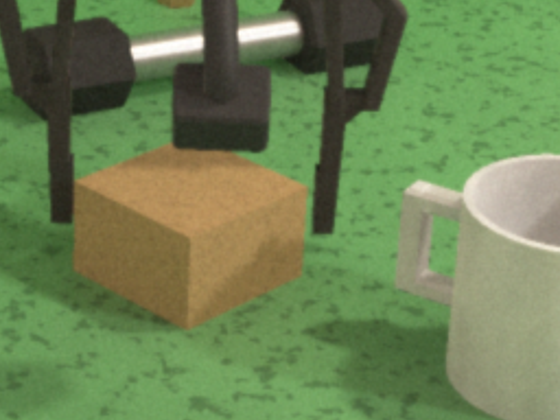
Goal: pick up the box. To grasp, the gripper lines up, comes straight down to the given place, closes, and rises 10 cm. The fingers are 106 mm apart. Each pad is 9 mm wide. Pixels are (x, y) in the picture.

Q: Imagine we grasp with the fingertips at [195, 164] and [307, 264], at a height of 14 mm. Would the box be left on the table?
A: Yes.
